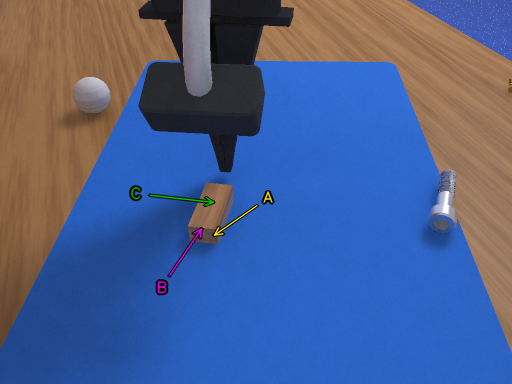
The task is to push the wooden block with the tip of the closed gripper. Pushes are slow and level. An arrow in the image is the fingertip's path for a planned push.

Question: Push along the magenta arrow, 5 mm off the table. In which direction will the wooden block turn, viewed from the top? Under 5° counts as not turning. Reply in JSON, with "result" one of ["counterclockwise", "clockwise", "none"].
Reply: {"result": "none"}
